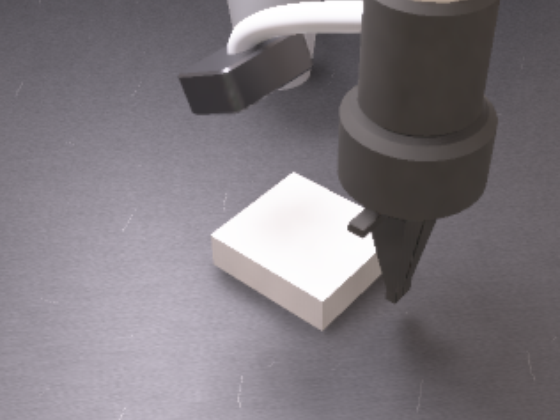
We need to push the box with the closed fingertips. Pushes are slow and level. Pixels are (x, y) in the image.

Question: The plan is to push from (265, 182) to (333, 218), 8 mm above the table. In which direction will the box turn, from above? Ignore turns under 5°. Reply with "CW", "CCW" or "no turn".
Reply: CW
